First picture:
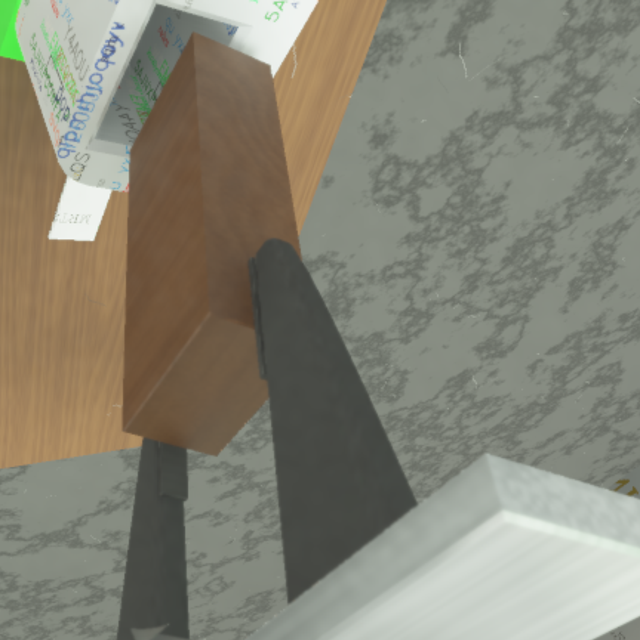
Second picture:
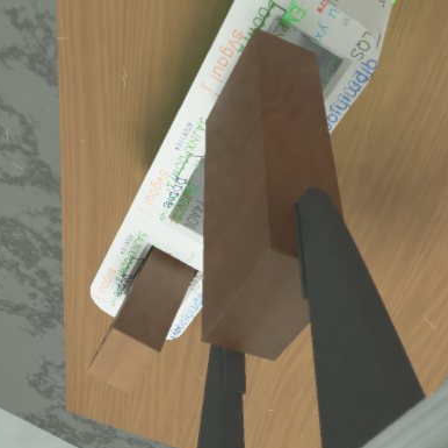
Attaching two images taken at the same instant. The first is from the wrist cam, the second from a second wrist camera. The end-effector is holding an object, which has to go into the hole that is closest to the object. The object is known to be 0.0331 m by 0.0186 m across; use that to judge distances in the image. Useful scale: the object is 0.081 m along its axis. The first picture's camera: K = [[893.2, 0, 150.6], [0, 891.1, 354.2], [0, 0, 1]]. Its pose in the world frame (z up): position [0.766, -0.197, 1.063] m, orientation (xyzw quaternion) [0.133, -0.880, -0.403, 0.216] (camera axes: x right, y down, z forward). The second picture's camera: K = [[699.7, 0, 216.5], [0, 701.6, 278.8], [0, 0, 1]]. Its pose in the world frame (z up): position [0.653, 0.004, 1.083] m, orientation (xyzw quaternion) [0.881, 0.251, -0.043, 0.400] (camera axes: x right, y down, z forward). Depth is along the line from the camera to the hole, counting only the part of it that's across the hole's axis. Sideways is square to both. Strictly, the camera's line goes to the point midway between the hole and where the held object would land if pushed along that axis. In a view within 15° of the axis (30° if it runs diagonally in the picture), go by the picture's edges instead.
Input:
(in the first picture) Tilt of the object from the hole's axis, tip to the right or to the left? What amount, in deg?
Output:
Right, 13°
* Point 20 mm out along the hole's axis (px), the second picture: x=265, y=128
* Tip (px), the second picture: x=258, y=87
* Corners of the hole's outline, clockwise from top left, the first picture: x=159, y=8, x=241, y=32, x=173, y=159, x=96, y=144

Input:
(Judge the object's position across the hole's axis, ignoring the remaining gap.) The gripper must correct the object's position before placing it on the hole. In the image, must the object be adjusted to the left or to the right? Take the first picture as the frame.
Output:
To the left

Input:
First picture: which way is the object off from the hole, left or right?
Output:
right
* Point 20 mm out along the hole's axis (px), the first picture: x=193, y=146
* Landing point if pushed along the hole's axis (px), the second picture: x=262, y=79
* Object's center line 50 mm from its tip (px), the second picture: x=266, y=208
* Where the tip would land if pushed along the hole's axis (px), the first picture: x=191, y=96
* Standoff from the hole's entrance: 4.6 mm

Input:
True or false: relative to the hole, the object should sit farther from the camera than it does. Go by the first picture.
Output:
False

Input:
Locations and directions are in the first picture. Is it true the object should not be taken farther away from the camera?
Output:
Yes
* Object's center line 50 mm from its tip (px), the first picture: x=205, y=261
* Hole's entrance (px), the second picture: x=280, y=92
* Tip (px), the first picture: x=197, y=108

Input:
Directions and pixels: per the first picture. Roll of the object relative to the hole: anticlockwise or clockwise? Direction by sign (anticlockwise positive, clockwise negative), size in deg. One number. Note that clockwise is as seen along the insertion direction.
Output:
0
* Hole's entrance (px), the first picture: x=166, y=89

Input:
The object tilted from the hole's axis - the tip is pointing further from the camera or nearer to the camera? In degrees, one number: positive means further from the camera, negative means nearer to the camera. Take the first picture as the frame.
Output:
10

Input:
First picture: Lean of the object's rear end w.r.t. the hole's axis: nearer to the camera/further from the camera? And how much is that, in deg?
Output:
Nearer, 10°
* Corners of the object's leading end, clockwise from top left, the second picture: x=255, y=26, x=315, y=52, x=260, y=140, x=205, y=120

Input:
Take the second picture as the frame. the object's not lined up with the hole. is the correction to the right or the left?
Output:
to the right

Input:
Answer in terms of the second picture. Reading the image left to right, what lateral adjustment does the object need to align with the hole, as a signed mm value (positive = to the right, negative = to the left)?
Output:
+6.5 mm
